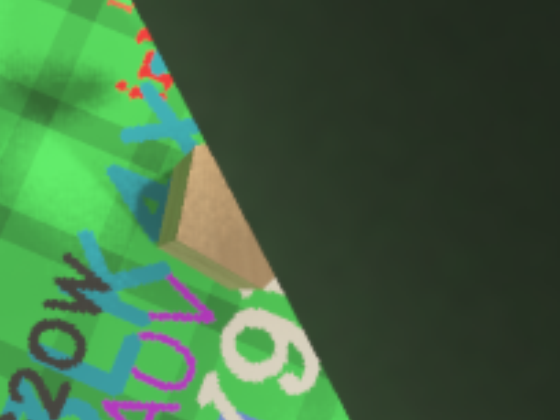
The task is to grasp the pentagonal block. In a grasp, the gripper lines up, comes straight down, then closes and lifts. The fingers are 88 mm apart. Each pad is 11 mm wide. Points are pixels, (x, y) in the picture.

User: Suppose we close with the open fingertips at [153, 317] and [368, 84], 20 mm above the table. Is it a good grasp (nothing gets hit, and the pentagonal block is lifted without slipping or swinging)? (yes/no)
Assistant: yes
